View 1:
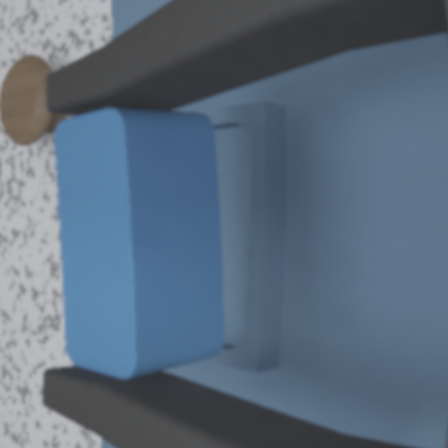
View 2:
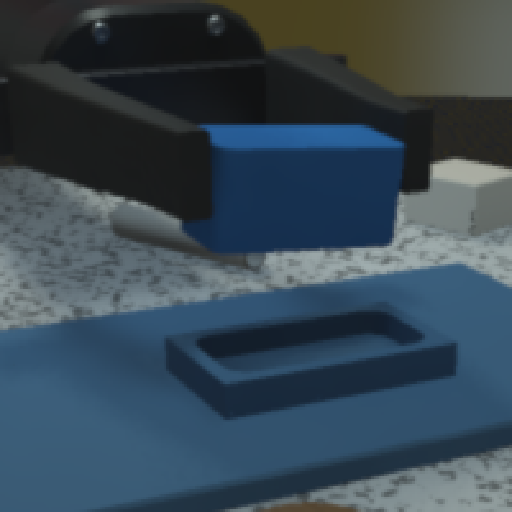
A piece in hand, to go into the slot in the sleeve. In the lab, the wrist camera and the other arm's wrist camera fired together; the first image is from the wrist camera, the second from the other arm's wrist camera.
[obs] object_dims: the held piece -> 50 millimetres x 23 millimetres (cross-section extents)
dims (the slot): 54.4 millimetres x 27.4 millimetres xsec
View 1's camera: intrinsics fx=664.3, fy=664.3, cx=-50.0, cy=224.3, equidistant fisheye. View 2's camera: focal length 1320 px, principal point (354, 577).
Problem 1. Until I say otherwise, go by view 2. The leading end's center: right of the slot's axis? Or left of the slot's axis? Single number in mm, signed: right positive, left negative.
-6
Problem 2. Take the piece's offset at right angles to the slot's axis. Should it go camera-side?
Yes.
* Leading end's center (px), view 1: (182, 235)
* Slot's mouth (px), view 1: (207, 235)
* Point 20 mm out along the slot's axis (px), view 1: (150, 234)
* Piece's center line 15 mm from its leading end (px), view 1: (128, 241)
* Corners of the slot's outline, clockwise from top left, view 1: (169, 130), (251, 119), (244, 353), (164, 337)
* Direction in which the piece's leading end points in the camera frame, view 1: [0.91, -0.06, 0.41]
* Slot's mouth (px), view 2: (311, 339)
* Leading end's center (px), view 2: (288, 236)
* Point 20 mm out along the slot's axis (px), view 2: (311, 259)
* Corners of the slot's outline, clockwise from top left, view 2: (186, 338), (379, 307), (434, 339), (233, 375)
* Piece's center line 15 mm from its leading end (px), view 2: (294, 174)
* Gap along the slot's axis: 22 mm
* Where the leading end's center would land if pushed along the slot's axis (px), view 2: (289, 324)
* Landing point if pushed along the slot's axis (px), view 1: (246, 236)
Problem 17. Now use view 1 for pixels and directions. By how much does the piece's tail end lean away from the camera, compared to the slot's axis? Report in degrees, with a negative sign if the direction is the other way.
3
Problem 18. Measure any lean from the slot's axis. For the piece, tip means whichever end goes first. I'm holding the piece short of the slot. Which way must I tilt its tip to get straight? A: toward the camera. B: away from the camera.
B
